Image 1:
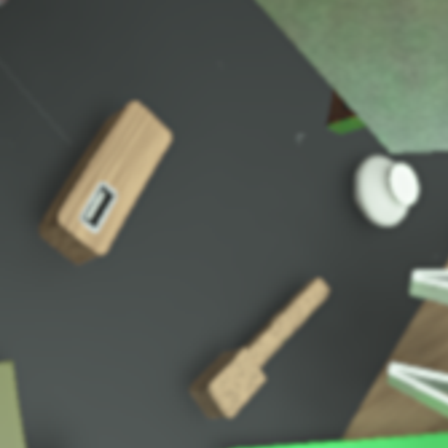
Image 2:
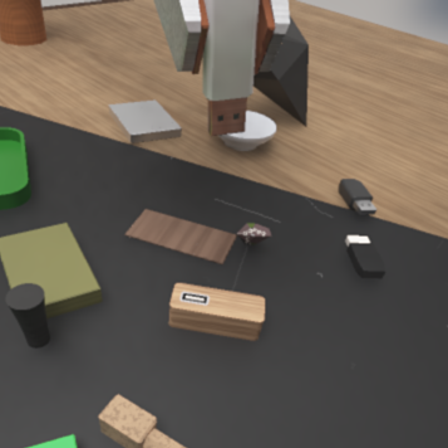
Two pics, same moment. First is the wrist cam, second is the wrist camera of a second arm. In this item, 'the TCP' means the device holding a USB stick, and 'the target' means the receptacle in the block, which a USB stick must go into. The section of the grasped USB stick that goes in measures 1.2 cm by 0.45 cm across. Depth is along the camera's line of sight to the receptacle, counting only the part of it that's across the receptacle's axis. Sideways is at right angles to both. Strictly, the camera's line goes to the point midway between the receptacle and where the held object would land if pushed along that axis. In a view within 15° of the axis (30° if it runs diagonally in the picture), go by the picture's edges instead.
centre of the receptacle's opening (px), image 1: (98, 206)
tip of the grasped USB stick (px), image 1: (337, 104)
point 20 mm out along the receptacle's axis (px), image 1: (132, 187)
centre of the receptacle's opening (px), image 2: (194, 298)
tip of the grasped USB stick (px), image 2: (226, 131)
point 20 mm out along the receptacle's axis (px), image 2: (198, 269)
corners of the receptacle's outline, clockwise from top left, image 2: (183, 292), (207, 296), (206, 303), (181, 299)
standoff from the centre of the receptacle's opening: 89.6 mm
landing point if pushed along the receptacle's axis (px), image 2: (202, 309)
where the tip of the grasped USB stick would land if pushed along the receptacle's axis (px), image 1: (122, 207)
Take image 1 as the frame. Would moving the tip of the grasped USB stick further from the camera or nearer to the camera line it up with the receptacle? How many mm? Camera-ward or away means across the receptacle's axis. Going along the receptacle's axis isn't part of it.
7.3 mm nearer
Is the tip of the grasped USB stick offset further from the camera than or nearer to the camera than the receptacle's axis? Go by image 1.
further
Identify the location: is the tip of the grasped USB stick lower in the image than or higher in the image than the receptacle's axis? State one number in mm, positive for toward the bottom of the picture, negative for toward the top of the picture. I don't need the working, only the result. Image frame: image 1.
3.7
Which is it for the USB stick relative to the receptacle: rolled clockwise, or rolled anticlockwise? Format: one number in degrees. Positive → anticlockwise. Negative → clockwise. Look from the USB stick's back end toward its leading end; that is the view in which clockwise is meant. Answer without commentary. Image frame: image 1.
20.5
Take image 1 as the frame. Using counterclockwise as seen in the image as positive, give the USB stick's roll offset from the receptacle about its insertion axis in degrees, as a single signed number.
20.5
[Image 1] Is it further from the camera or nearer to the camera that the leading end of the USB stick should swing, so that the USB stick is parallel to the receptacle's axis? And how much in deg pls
5.2° nearer
